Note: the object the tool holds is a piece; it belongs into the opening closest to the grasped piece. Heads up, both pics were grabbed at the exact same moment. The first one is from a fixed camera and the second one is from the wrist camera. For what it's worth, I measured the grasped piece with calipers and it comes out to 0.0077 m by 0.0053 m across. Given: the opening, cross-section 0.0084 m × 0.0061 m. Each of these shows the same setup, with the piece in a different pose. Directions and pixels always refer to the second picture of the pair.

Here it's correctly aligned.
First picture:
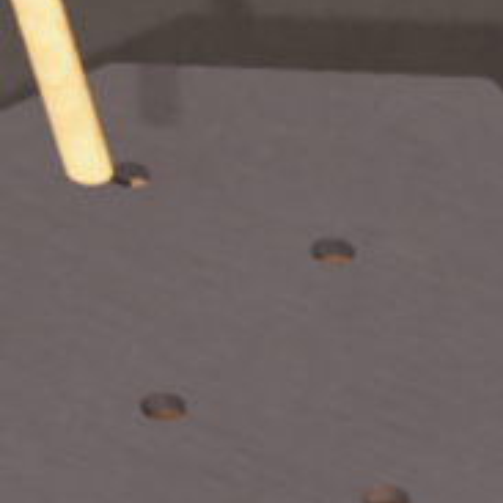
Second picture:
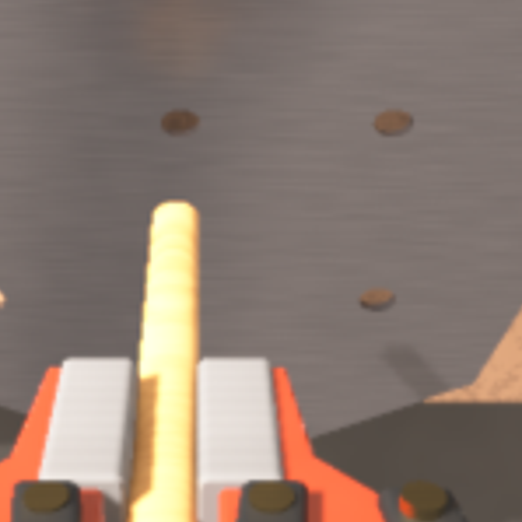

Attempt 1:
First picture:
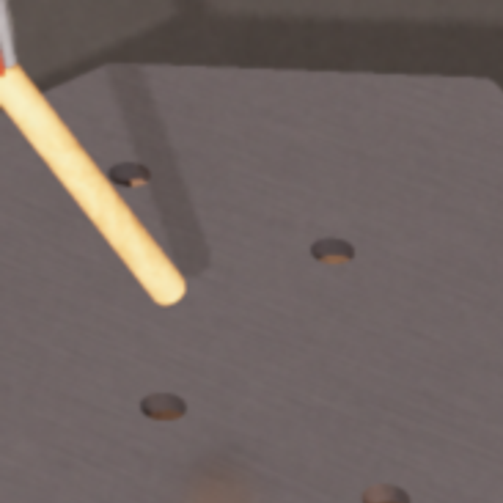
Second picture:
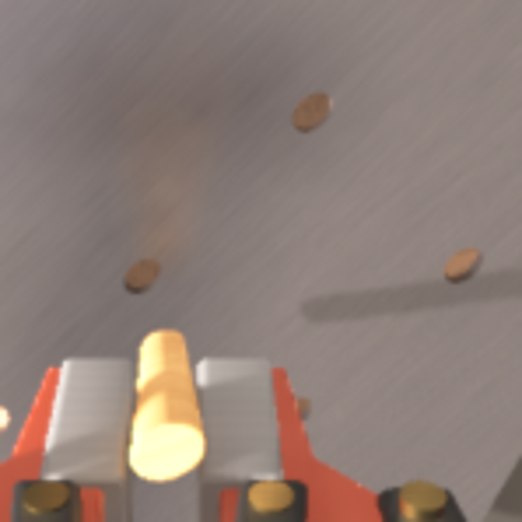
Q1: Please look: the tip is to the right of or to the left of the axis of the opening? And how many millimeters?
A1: 5 mm right

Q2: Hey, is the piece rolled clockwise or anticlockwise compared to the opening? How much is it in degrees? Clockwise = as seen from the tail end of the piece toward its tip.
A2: 26° clockwise

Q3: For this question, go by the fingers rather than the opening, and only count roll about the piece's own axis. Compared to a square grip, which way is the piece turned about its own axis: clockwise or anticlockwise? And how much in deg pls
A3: 20° anticlockwise

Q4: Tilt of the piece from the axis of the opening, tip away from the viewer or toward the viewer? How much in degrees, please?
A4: 18° away

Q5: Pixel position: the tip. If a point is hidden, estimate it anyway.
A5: (163, 345)

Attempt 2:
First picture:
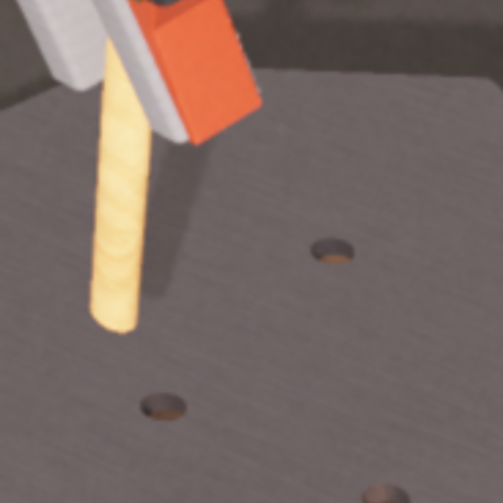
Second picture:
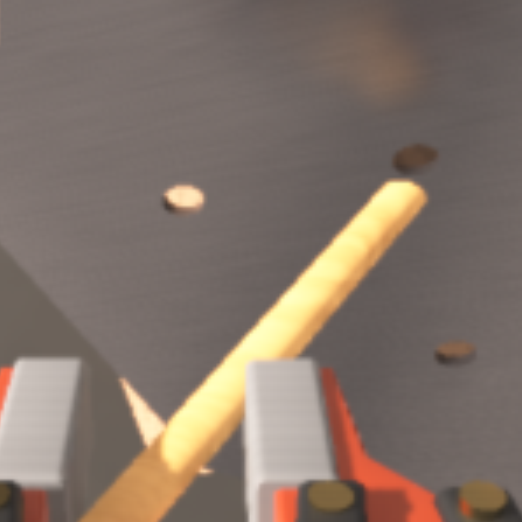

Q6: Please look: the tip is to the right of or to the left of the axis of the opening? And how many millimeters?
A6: 1 mm left

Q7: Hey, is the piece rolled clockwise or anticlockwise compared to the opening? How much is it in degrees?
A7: 2° clockwise

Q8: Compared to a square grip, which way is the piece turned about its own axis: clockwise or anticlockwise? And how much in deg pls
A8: 17° anticlockwise

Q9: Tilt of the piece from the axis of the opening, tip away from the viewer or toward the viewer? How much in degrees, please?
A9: 5° toward

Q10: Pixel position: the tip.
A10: (403, 195)

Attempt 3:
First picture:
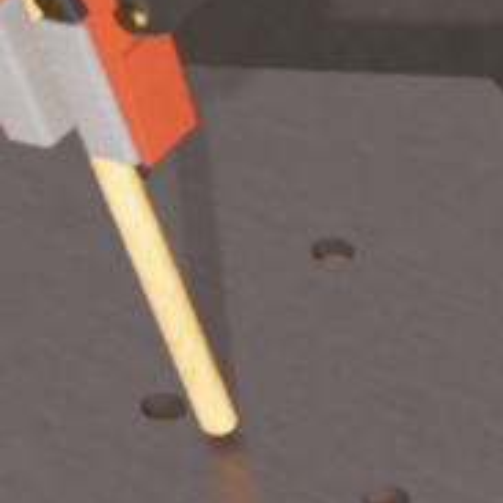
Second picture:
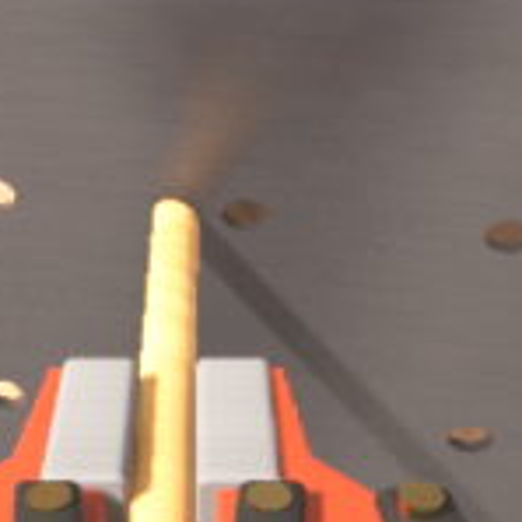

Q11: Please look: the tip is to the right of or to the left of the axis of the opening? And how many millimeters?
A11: 12 mm left

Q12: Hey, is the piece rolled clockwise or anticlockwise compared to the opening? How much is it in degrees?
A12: 26° clockwise

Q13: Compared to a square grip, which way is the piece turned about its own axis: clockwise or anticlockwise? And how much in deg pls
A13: 28° clockwise

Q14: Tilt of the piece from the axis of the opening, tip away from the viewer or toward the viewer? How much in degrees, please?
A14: 2° away

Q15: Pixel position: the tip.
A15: (176, 216)

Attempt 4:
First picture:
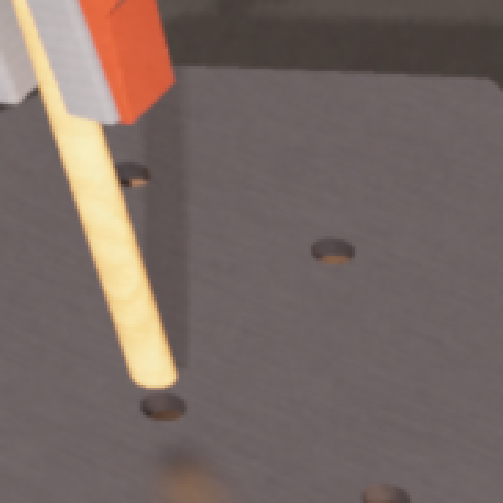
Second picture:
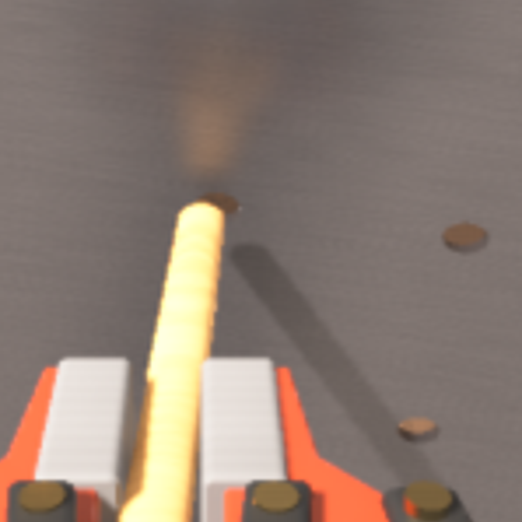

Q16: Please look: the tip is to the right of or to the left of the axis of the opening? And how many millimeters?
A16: 2 mm left

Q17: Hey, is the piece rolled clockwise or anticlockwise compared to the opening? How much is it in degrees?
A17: 6° anticlockwise

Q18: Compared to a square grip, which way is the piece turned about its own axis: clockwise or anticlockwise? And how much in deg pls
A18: 0°

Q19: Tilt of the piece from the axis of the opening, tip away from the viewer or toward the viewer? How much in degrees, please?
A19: 0°

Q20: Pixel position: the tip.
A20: (202, 218)
